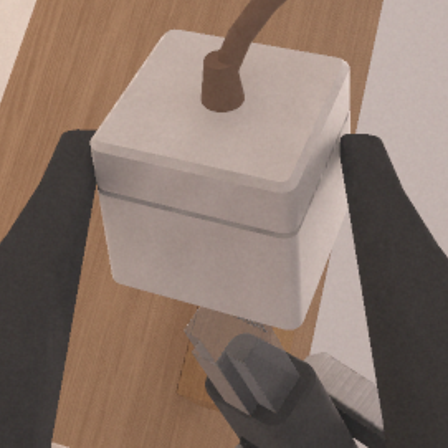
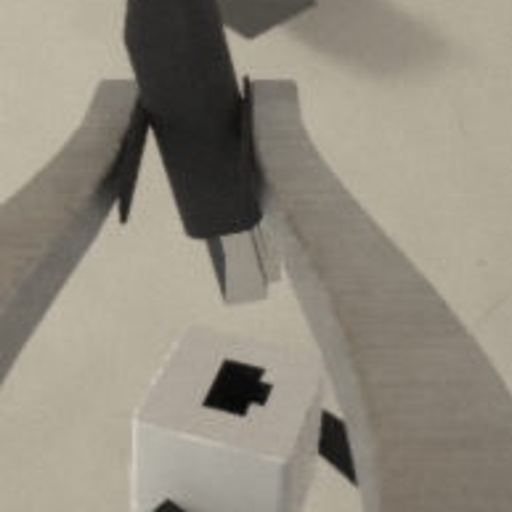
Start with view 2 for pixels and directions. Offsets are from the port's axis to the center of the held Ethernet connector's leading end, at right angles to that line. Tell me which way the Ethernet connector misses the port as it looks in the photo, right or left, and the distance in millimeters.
Right, 0.7 millimeters
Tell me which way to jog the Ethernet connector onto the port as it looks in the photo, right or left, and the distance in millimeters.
Left, 0.7 millimeters
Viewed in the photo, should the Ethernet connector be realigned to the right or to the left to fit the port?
Left
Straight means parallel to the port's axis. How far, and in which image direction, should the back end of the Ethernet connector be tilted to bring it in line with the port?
15° to the right
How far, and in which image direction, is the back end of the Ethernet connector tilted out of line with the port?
15° to the left
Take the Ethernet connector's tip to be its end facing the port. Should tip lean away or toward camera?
toward
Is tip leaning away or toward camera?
away
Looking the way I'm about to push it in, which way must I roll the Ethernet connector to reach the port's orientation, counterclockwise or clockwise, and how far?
Clockwise, 17°.
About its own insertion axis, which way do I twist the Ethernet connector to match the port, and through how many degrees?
Clockwise, through 17 degrees.
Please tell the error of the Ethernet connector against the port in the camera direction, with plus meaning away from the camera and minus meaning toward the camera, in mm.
+2.5 mm
